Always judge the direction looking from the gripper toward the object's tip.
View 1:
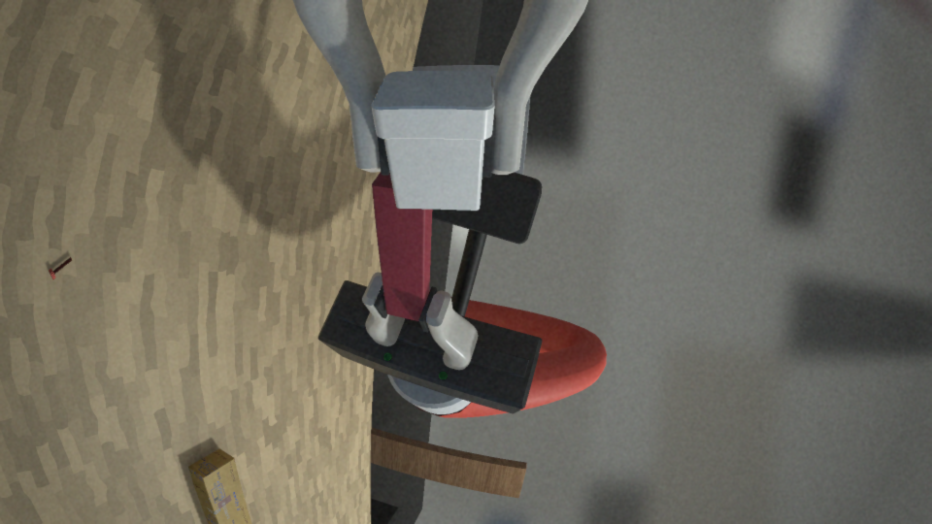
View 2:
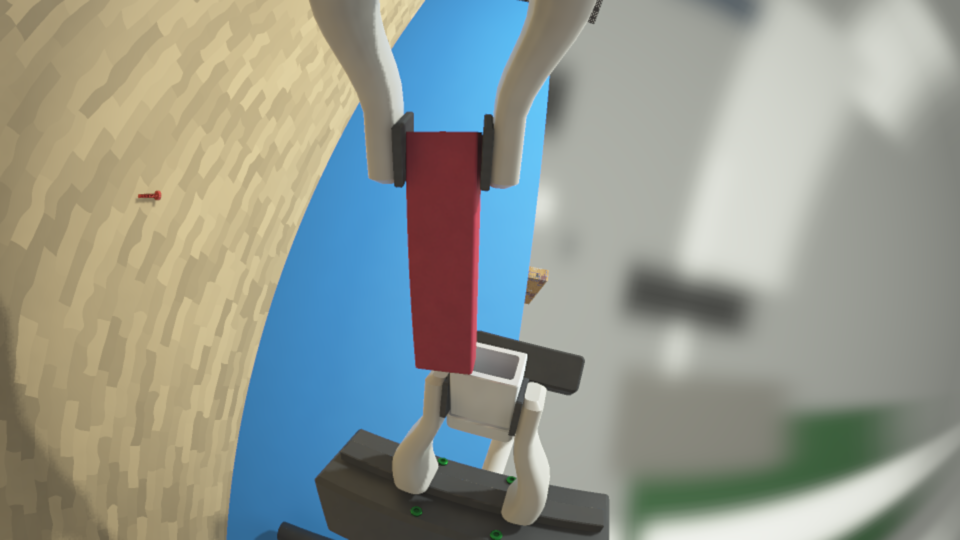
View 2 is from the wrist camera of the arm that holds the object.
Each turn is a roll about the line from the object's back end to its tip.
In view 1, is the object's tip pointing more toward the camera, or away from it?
toward
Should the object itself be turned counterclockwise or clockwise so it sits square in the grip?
counterclockwise
